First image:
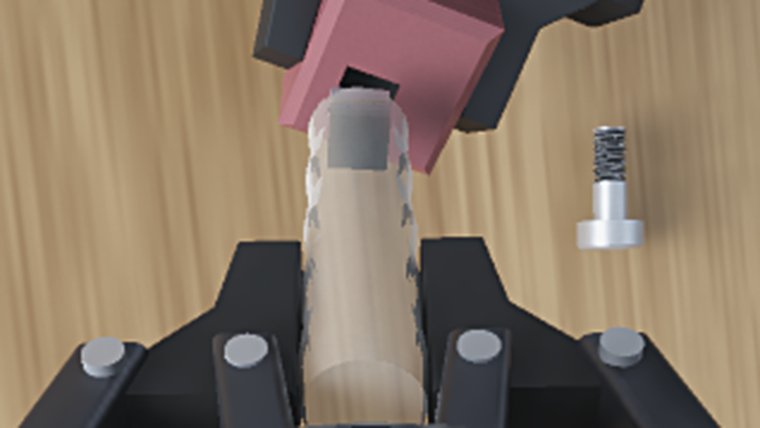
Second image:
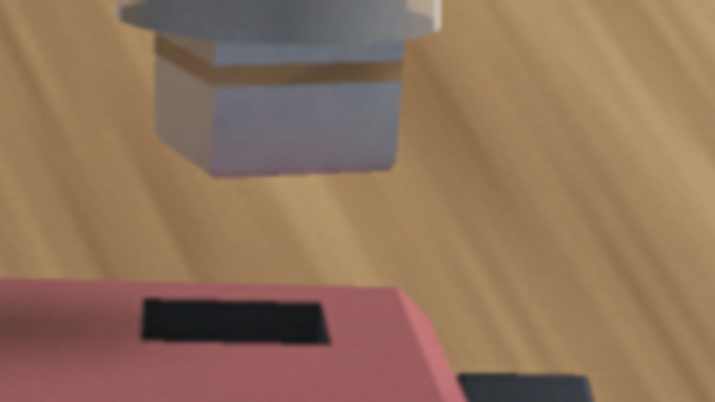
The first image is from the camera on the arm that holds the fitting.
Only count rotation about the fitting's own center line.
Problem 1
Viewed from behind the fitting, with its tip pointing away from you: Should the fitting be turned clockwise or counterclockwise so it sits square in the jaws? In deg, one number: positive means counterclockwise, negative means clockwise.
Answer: 5
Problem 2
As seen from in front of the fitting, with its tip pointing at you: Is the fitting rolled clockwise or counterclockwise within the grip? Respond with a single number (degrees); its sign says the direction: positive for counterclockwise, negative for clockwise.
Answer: 5
